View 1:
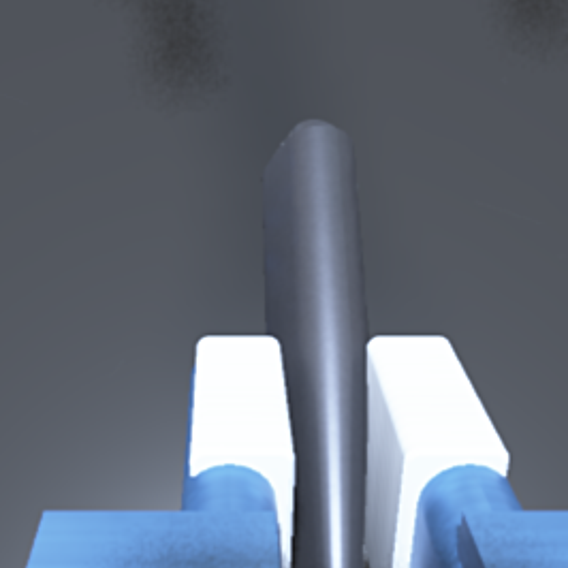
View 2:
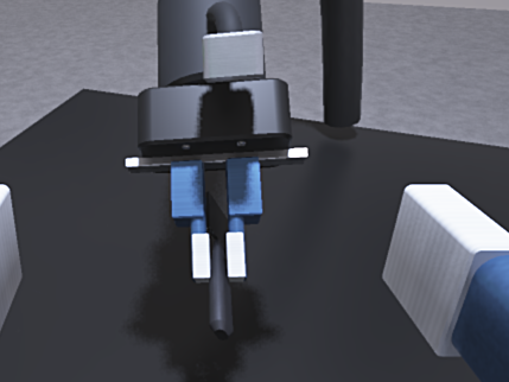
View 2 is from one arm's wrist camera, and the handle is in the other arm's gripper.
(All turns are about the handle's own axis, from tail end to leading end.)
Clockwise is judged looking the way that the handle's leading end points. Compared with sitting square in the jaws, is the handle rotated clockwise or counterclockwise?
Clockwise

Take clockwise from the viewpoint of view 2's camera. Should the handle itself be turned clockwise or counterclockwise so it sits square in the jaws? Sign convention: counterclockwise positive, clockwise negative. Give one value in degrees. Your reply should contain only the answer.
-25

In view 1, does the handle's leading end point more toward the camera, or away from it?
Away
